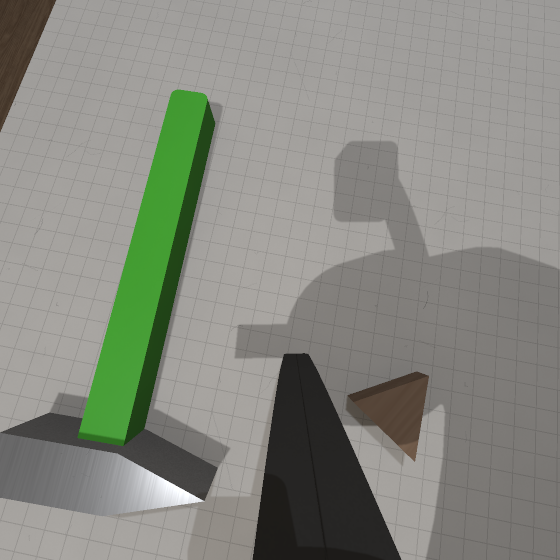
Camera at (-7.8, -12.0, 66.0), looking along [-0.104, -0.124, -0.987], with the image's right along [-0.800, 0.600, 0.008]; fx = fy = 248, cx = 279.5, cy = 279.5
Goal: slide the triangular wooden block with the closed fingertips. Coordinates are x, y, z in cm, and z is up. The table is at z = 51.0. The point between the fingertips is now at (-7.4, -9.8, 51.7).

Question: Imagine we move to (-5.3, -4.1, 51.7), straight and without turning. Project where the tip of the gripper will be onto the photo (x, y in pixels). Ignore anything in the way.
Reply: (329, 471)

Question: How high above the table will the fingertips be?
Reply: 0.7 cm

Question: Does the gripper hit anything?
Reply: No.

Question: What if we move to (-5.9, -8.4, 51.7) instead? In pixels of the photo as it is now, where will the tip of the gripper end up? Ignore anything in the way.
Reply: (289, 394)
